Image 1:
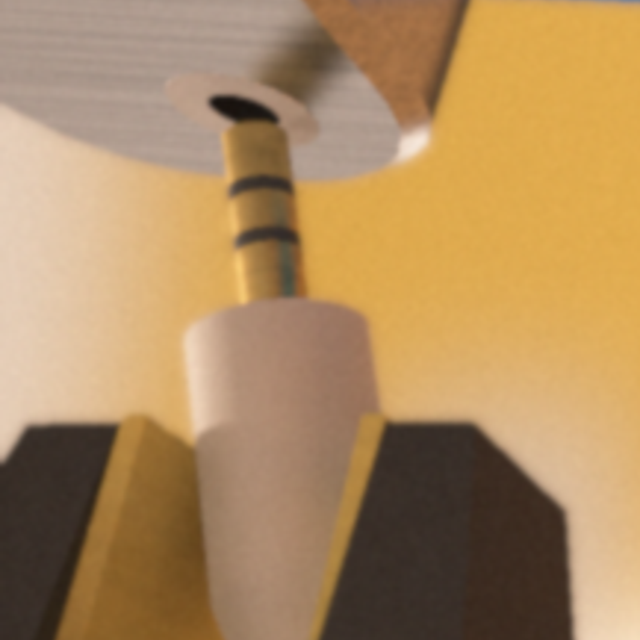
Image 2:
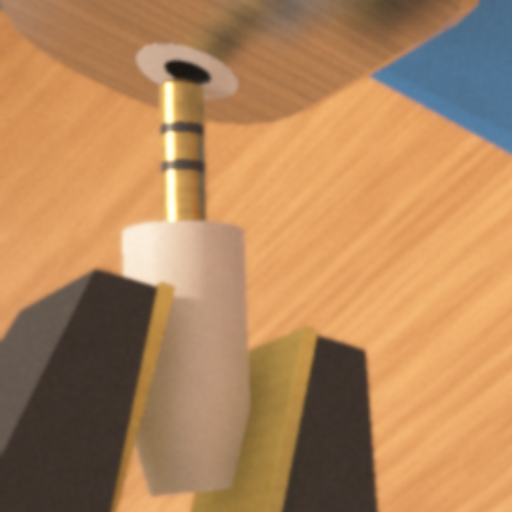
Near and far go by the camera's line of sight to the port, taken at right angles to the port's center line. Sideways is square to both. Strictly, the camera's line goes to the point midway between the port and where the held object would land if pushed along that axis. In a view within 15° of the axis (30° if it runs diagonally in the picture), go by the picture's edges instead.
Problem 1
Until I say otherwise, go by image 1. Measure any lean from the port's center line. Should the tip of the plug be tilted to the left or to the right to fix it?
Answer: The tip should be tilted to the right.
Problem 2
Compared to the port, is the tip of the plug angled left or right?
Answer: Left.
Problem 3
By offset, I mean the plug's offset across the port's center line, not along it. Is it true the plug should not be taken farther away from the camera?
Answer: Yes
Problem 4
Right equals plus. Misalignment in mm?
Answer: 1 mm
